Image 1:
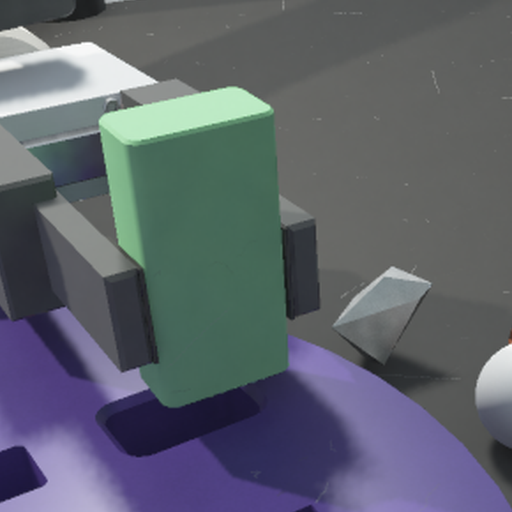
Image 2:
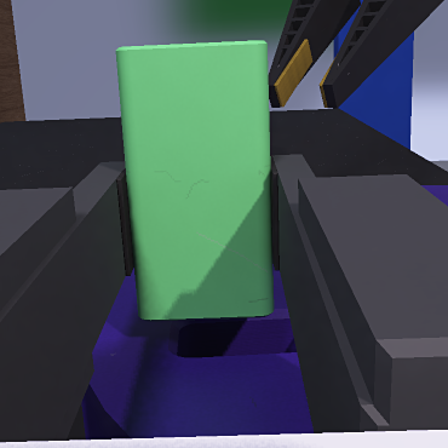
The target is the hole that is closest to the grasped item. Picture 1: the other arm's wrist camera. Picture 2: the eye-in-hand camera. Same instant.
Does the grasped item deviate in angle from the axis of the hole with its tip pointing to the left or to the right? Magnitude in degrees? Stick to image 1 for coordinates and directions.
0.0°
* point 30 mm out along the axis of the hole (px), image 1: [166, 296]
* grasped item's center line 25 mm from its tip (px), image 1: [204, 276]
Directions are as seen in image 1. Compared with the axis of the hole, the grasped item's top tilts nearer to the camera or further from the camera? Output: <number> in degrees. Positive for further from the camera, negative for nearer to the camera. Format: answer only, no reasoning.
0.0
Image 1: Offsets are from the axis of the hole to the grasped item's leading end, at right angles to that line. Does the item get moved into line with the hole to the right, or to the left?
left
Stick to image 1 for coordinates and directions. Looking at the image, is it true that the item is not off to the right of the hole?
No
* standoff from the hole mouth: 7 mm
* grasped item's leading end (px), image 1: [215, 371]
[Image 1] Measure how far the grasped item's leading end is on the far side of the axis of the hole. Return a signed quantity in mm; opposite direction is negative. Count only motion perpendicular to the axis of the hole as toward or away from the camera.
+3
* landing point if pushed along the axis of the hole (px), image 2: [208, 331]
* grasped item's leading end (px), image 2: [207, 304]
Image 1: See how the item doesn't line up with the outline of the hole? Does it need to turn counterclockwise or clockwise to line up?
counterclockwise
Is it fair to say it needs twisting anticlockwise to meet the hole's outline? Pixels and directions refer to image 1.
Yes
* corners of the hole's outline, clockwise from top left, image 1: [98, 411], [224, 366], [266, 405], [134, 456]
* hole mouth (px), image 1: [182, 408]
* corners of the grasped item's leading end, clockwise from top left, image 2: [149, 293], [267, 288], [272, 317], [139, 321]
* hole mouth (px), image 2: [245, 331]
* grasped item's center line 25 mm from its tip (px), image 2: [201, 205]
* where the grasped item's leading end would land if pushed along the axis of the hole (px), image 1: [218, 397]
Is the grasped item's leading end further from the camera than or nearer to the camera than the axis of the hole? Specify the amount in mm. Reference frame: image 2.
1 mm further
